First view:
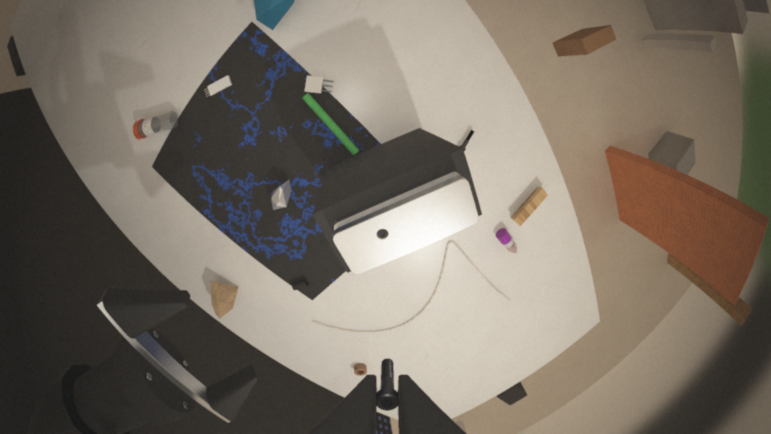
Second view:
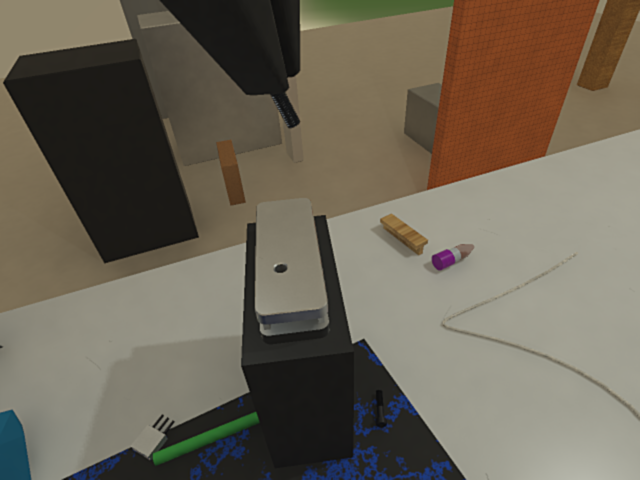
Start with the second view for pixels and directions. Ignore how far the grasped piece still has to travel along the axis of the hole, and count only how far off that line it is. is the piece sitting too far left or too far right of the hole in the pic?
too far right
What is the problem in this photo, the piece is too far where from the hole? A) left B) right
B
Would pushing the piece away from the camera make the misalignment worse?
No
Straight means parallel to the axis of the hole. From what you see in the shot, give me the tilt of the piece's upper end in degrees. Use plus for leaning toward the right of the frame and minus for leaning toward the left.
-21°
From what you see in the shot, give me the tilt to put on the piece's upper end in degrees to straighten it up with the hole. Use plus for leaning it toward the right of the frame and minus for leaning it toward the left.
21°
